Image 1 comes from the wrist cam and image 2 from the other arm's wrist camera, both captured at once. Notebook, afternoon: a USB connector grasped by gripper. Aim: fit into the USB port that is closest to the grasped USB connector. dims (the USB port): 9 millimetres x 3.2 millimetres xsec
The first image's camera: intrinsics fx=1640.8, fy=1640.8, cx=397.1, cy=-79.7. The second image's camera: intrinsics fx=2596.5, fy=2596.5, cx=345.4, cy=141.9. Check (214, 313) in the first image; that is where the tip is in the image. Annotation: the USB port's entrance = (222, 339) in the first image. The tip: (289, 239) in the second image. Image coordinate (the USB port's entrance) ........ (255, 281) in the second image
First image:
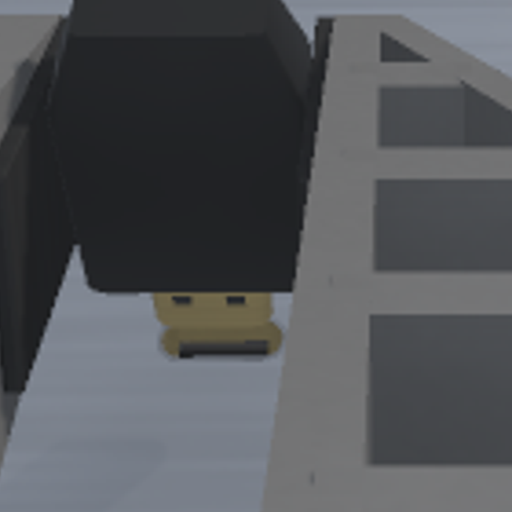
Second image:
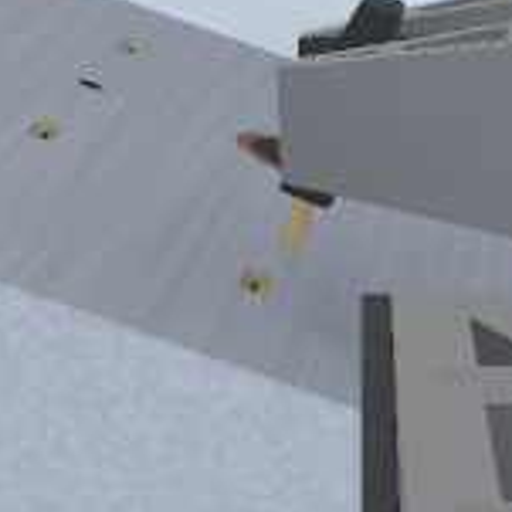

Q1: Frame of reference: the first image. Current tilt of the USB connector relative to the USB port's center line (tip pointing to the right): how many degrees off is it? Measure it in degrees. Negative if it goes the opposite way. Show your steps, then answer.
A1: Tip at (214, 313)
30 mm back along its center line: (172, 20)
If it were straight, that would be at (177, 5)
The difference has a component of 6.3 px to the left
At about 17.37 px/mm, that's 6.3 / 17.37 = 0.4 mm
Its back end leans asin(0.4 / 30) = 1° that way, so its tip points to the right
Answer: 1
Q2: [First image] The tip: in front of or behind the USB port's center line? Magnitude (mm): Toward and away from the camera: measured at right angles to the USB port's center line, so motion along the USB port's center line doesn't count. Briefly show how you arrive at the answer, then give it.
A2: The first image: tip at (214, 313), USB port at (222, 339)
The second image: tip at (289, 239), USB port at (255, 281)
Let g be the gap along the axis, d the offset away from the first image's camera, and s the offset to the right in the first image
s ≈ -0.3 mm
In the first image it looks 1.8 mm out along the axis: 0.58 g + 0.82 d = 1.8
In the second image it looks 6.1 mm out along the axis: 0.96 g - 0.04 d + 0.27 s = 6.1
Solving: g = 6.3 mm, d = -2.3 mm
Answer: in front, 2.3 mm
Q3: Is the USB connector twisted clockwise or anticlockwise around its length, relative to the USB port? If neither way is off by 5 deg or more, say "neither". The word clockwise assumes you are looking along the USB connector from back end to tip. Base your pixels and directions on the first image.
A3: neither
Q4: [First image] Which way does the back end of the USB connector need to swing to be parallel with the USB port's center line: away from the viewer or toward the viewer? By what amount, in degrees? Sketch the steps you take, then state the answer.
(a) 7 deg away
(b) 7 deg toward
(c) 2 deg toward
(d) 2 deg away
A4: If it were straight, the USB connector would be seen about 36° from end-on
It's seen about 34° from end-on
Its back end leans 36 - 34 = 2° toward the viewer, so its tip points away from the viewer
Answer: d
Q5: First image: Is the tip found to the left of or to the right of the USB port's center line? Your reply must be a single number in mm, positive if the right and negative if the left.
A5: -0.3
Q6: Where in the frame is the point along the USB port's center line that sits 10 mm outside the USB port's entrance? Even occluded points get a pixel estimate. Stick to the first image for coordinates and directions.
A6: (212, 255)
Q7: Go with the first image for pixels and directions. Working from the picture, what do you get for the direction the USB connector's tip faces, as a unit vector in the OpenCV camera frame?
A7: [0.00, 0.73, 0.68]
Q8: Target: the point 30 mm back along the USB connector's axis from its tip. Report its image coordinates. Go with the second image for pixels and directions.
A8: (379, 11)
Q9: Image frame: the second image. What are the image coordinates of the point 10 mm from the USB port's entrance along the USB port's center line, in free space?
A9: (281, 205)
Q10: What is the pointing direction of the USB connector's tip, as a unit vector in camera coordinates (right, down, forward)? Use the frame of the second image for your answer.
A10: [-0.36, 0.91, 0.22]
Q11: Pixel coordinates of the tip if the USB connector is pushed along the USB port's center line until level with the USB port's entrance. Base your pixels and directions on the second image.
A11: (272, 287)
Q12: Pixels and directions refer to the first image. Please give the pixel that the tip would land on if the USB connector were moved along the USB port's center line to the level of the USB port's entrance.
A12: (221, 365)
